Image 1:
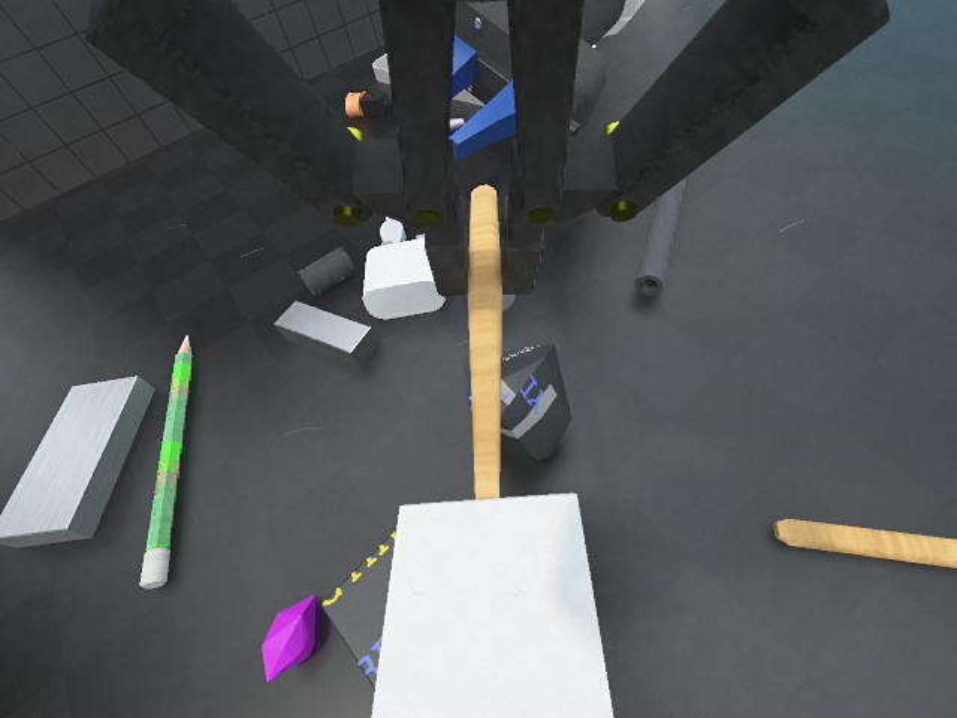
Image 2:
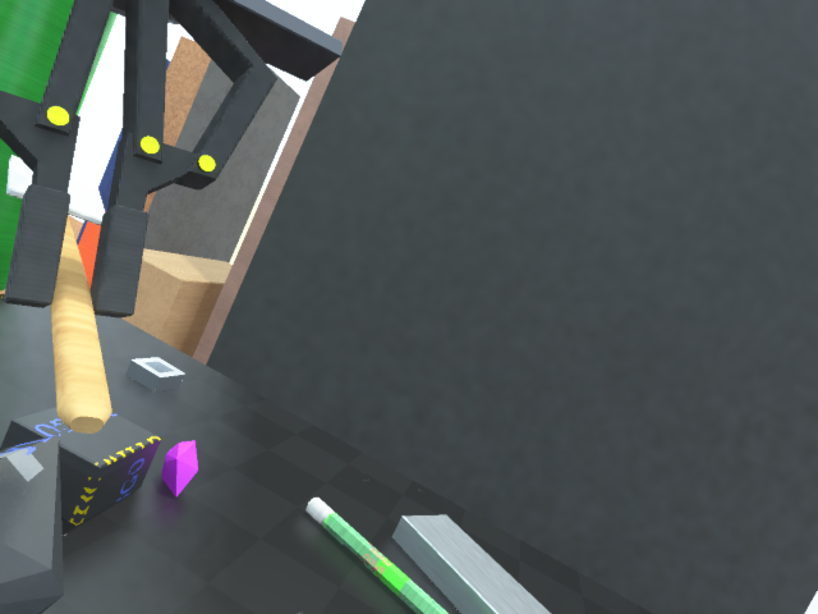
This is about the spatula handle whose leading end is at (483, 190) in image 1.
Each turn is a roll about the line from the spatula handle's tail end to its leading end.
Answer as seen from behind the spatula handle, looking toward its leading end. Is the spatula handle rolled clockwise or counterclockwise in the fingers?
Counterclockwise
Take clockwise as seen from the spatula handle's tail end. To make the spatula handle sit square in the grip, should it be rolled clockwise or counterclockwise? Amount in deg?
Clockwise, 8°
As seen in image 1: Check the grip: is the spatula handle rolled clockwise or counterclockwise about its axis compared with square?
Counterclockwise
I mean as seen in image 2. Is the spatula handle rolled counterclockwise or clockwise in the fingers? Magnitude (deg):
Clockwise, 8°
